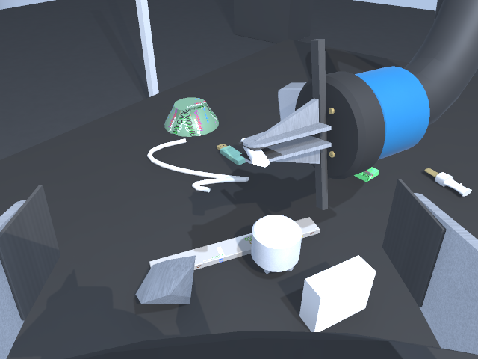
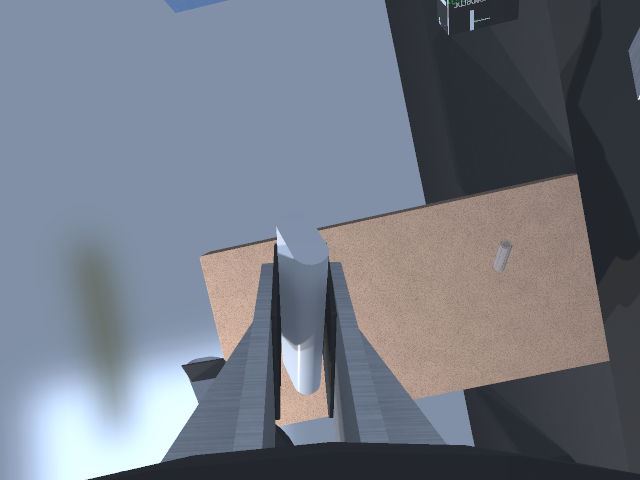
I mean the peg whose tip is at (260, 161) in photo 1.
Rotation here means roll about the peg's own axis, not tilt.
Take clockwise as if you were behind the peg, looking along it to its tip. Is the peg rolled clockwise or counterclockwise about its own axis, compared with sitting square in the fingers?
Counterclockwise
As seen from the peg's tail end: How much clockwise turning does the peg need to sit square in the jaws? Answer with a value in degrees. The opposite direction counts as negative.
22
